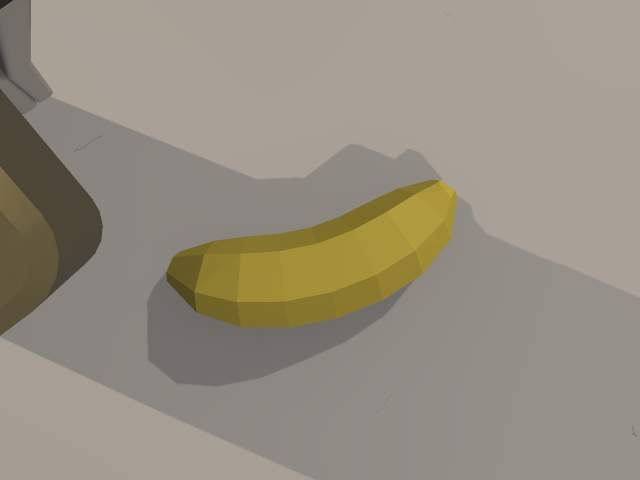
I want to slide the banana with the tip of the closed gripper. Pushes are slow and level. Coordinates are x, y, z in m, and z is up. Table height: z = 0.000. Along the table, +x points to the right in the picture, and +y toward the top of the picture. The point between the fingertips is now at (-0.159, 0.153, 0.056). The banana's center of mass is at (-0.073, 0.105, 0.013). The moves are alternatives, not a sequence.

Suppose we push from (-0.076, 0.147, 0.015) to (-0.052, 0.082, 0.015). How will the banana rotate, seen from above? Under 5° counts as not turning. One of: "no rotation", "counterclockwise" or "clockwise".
clockwise

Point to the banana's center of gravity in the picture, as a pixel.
(321, 261)

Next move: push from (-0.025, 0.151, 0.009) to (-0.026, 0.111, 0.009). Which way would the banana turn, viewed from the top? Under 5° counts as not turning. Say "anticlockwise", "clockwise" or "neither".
clockwise

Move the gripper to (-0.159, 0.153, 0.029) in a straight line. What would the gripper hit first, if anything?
Nothing
